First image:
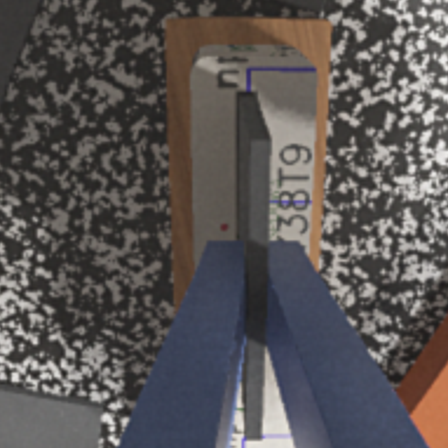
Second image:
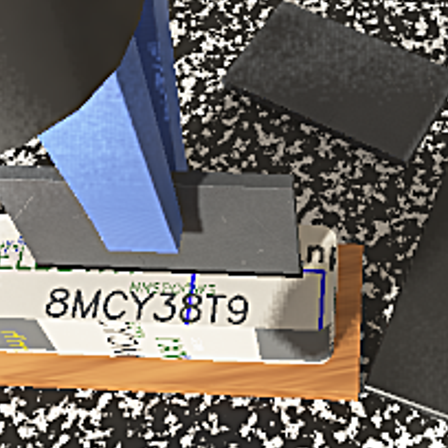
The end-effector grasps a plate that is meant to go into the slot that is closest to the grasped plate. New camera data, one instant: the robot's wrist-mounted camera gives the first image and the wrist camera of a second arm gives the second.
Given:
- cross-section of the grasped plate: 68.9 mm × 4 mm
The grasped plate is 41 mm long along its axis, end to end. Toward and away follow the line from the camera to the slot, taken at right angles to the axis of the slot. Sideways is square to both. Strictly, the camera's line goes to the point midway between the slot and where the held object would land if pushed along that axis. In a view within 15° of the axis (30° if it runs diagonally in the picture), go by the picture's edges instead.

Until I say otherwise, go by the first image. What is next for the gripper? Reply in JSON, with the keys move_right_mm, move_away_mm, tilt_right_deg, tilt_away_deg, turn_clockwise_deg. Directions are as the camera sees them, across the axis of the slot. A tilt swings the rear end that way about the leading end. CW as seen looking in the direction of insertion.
{"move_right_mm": -0.2, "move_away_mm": -0.2, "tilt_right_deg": 0, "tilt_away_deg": 0, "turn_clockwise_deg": 0}
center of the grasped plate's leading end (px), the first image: x=246, y=229
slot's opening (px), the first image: x=245, y=226
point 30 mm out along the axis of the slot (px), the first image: x=252, y=280
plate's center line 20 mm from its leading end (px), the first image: x=251, y=264
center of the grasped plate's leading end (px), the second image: x=168, y=262
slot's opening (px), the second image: x=170, y=264
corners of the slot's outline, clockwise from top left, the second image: x=40, y=250, x=303, y=260, x=302, y=278, x=36, y=267
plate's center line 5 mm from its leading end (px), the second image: x=165, y=252
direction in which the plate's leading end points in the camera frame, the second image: [0.02, 0.56, 0.83]
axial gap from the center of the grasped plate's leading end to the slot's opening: 2 mm
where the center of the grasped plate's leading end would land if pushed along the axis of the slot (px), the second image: x=169, y=264
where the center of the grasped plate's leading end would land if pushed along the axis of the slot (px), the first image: x=246, y=227
